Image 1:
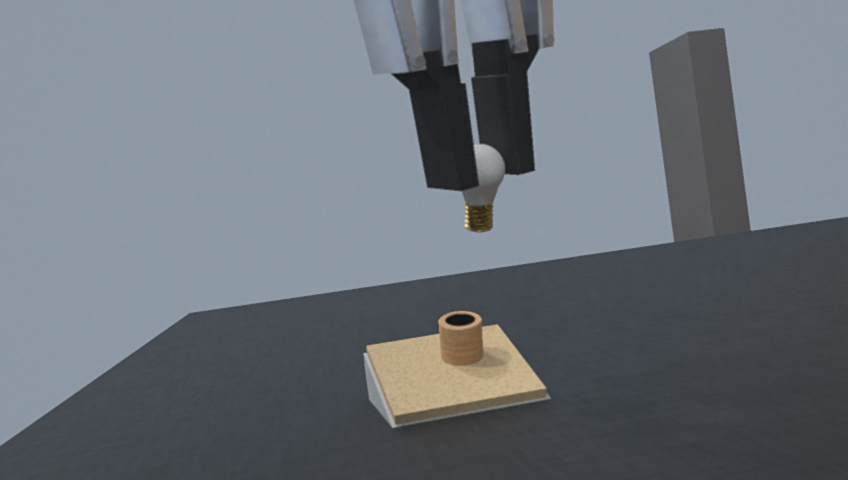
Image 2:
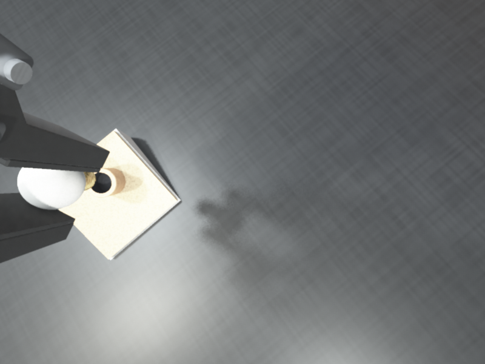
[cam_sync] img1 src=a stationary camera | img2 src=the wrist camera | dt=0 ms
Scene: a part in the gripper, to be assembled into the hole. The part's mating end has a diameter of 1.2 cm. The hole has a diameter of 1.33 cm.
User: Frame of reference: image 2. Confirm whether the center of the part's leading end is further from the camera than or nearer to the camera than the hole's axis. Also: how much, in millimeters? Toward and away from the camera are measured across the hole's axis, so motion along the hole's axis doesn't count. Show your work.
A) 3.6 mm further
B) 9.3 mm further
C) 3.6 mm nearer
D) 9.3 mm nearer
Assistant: Image 2: leading end at (82, 178), hole at (100, 183)
Image 1: leading end at (479, 227), hole at (460, 319)
Let g be the gap along the axis, d the offset away from image 2's camera, and s the offset downward in image 2
s ≈ -3.6 mm
In image 2 it looks 7.0 mm out along the axis: 0.38 g + 0.92 d + 0.02 s = 7.0
In image 1 it looks 37.6 mm out along the axis: 0.91 g + 0.14 d - 0.4 s = 37.6
Solving: g = 41.2 mm, d = -9.3 mm
=> D
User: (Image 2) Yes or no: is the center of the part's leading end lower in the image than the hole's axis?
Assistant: no
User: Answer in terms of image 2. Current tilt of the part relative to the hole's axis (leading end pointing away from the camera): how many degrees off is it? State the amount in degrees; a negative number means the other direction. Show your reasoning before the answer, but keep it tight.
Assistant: If it were straight, the part would be seen about 25° from end-on
It's seen about 22° from end-on
Its back end leans 25 - 22 = 3° nearer to the camera, so its leading end points further from the camera
=> 3
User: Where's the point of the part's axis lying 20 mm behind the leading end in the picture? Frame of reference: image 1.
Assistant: (479, 181)
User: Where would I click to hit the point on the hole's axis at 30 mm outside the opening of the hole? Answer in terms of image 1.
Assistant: (456, 254)
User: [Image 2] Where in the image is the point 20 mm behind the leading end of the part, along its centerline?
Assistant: (60, 181)
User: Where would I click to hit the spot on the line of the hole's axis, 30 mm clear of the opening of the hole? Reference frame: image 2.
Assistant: (75, 186)
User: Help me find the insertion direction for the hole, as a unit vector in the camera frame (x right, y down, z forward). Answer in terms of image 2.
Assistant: [-0.12, -0.06, 0.99]
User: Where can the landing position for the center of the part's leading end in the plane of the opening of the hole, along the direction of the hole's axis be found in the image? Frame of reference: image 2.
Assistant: (115, 175)
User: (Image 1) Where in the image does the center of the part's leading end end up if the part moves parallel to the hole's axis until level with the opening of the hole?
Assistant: (483, 318)
